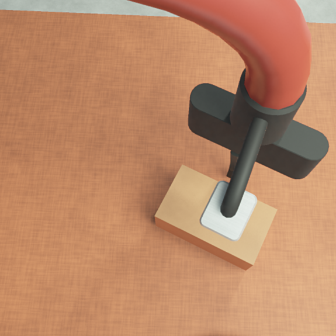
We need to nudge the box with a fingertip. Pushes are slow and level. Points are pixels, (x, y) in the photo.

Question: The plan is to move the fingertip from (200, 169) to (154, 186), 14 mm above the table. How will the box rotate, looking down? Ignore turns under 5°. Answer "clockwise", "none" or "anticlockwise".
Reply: anticlockwise

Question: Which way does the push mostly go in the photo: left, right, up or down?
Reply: left
